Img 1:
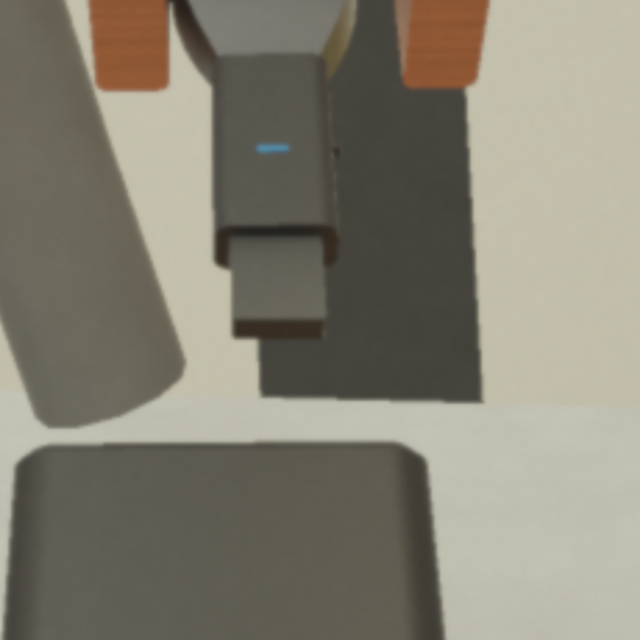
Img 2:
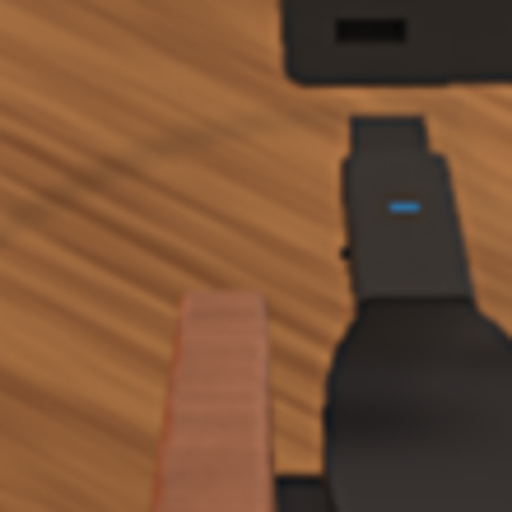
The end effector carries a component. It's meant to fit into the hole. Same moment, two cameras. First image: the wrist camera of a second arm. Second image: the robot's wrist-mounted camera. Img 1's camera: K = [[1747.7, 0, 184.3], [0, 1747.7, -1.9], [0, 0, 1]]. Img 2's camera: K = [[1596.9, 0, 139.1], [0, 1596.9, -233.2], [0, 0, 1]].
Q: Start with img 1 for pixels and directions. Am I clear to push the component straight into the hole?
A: Yes. It's lined up and straight, so guide it straight in.

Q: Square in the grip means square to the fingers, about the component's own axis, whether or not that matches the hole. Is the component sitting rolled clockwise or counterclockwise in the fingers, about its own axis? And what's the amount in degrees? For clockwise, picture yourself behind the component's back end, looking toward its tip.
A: 0.0°
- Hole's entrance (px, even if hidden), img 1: (286, 515)
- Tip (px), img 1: (278, 329)
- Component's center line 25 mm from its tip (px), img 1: (267, 41)
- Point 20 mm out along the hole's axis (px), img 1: (275, 240)
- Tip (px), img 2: (385, 125)
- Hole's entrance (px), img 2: (371, 31)
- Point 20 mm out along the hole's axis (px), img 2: (394, 183)
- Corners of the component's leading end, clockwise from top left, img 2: (348, 113), (424, 112), (423, 138), (347, 138)
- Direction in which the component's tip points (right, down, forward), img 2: [0.04, -0.45, 0.89]
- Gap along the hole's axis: 0.0130 m
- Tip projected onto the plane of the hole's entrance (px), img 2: (371, 31)
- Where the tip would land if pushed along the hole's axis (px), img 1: (286, 515)
